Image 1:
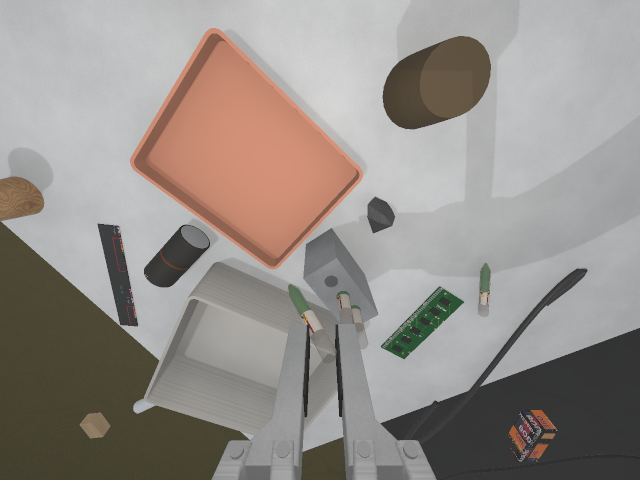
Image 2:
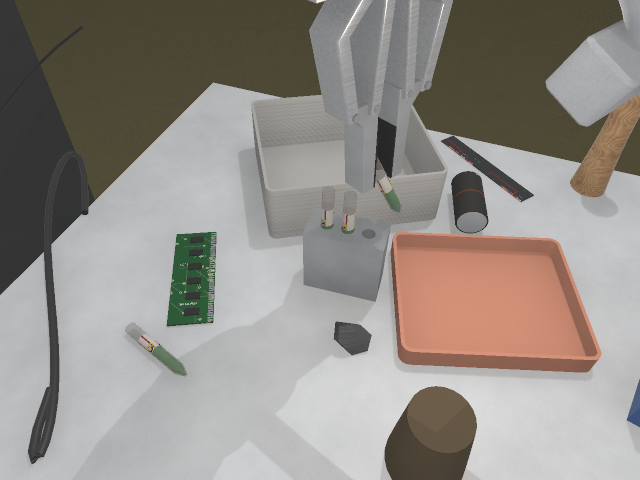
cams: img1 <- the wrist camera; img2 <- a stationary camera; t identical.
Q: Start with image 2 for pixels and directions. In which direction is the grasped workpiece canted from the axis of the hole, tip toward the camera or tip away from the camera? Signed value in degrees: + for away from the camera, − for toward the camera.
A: 15
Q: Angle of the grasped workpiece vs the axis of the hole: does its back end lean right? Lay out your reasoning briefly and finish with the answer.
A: Tip at [399, 211]
30 mm back along its center line: [385, 186]
If it were straight, that would be at [405, 178]
The difference has a component of 18.2 px left
At about 1.56 px/mm, that's 18.2 / 1.56 = 11.7 mm
Its back end leans asin(11.7 / 30) = 23° that way, so its tip points right
So: No
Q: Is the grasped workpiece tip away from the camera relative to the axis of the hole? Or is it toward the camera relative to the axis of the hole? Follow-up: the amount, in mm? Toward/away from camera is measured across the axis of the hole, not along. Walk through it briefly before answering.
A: Image 2: tip at [399, 211], hole at [368, 233]
Image 1: tip at [289, 284], hole at [331, 281]
Let g be the gap along the axis, d the offset away from image 2's camera, and s the offset to the right in image 2
s ≈ 17.9 mm
In image 2 it looks 17.5 mm out along the axis: 0.7 g + 0.71 d - 0.03 s = 17.5
In image 1 it looks -27.2 mm across the axis (right is positive): -0.84 d - 0.54 s = -27.2
Solving: g = 4.6 mm, d = 20.9 mm
So: 20.9 mm away
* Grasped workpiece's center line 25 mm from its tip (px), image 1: [304, 311]
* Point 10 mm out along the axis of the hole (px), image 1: [332, 290]
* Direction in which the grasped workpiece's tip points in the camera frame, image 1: [-0.44, -0.49, 0.75]
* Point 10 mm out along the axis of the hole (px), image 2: [370, 223]
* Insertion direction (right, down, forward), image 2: [-0.02, 0.69, 0.73]
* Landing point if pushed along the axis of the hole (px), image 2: [398, 216]
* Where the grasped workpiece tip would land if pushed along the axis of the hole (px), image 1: [290, 280]
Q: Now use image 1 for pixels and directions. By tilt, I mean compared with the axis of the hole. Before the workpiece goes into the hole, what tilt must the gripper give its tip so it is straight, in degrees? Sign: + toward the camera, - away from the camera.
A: -9°
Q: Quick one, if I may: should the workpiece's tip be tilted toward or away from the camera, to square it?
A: Away
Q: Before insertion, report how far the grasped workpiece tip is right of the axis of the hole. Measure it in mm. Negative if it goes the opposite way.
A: -27.4
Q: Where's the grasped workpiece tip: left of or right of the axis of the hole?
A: Left
